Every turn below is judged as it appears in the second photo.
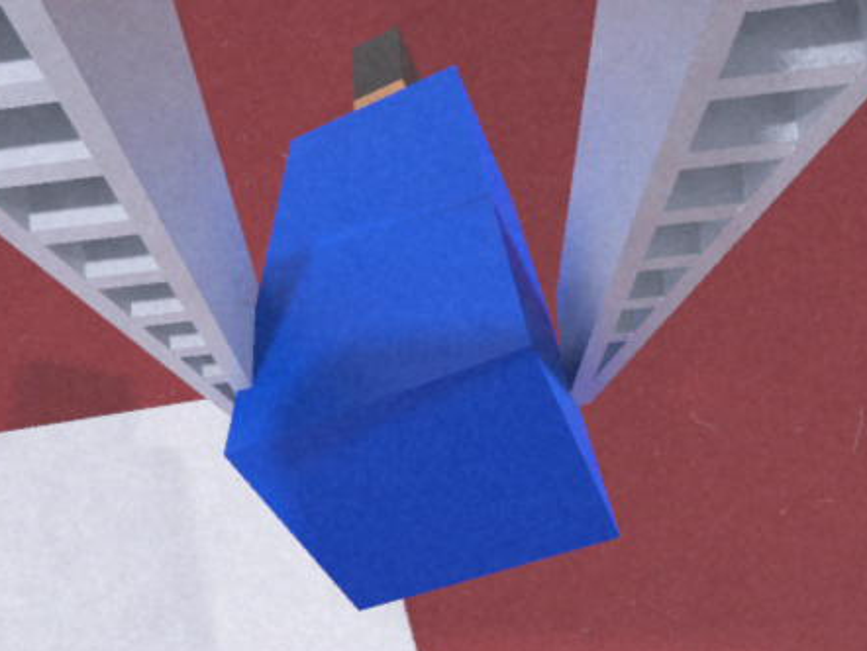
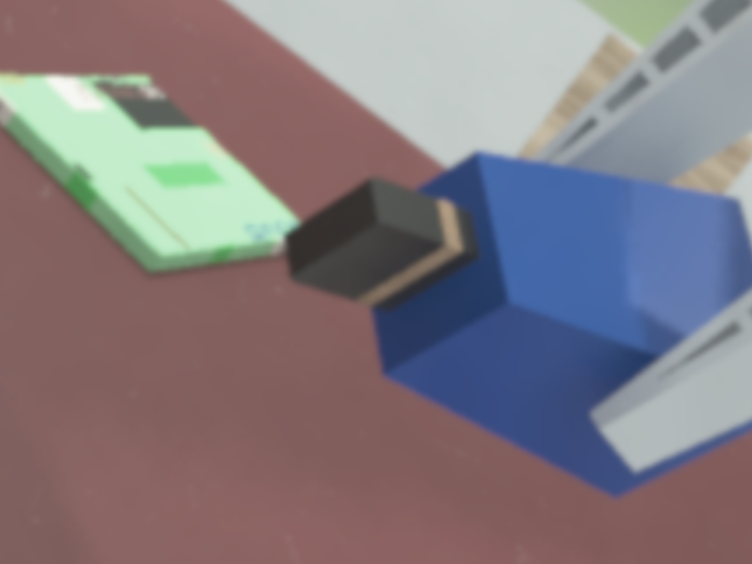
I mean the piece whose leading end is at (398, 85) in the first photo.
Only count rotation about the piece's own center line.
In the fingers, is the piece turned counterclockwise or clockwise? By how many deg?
Clockwise, 19 degrees
